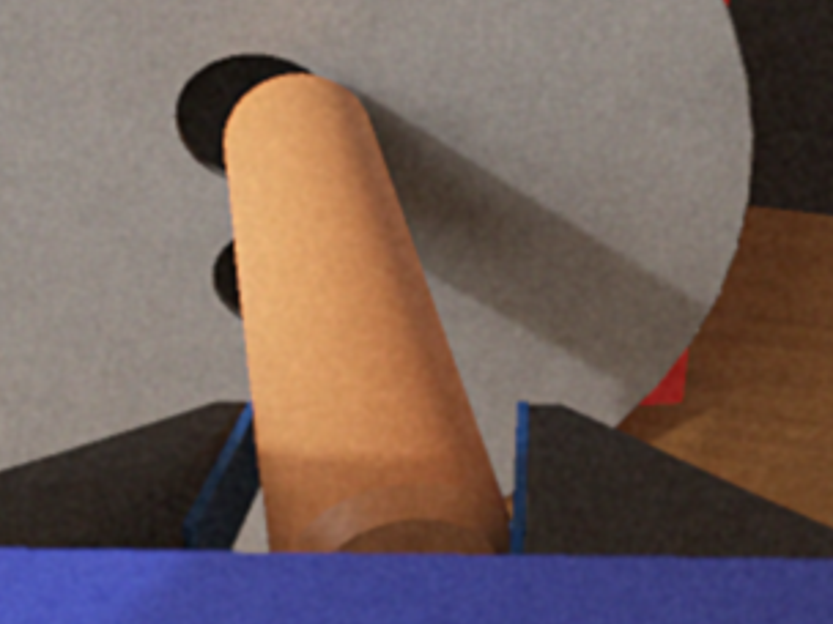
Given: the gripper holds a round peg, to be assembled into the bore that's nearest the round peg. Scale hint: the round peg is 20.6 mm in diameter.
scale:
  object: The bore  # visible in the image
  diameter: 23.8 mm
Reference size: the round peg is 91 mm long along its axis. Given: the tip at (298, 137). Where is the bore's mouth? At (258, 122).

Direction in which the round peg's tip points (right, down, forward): [-0.23, -0.47, 0.85]
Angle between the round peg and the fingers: 19.8°
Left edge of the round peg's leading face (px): (239, 133)
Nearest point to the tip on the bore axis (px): (257, 138)
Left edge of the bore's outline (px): (174, 113)
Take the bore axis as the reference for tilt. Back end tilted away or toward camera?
toward
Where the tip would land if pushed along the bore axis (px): (299, 121)
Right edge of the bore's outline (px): (341, 131)
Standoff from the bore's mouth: 4 mm
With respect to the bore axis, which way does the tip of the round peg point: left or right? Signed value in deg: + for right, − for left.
-6.7
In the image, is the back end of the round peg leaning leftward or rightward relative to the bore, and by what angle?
Rightward, 6.7°
